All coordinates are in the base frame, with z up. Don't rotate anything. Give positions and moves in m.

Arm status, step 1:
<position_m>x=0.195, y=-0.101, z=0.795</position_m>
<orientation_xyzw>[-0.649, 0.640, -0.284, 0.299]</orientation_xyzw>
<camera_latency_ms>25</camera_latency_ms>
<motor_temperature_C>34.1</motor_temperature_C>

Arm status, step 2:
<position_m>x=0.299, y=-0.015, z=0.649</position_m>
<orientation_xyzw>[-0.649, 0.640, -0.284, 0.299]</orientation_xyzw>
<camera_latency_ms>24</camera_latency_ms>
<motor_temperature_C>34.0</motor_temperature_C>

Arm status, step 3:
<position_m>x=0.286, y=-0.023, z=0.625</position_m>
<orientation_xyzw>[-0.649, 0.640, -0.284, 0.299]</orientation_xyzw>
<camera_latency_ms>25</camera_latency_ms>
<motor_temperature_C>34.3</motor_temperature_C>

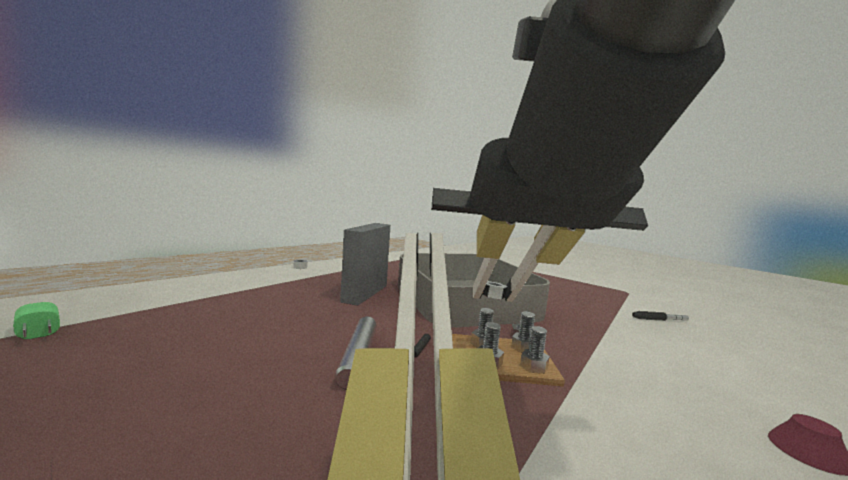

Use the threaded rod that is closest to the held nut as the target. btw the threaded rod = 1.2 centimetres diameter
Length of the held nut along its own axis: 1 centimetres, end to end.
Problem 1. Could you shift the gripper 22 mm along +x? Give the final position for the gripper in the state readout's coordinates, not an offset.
x=0.308, y=-0.023, z=0.625

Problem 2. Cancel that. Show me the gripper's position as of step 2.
x=0.299, y=-0.015, z=0.649

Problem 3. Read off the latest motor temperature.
34.3 C
